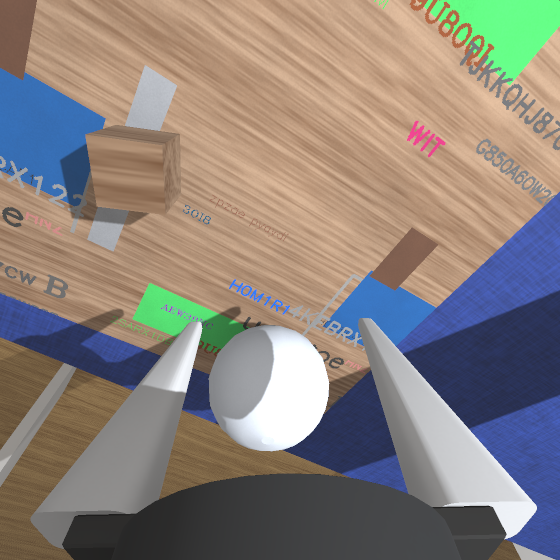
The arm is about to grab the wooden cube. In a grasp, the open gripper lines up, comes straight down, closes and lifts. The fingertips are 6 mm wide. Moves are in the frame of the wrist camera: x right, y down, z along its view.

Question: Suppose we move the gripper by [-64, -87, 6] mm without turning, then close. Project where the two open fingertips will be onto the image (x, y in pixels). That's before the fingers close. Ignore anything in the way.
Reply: [58, 126] and [208, 123]

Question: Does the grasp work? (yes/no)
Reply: no
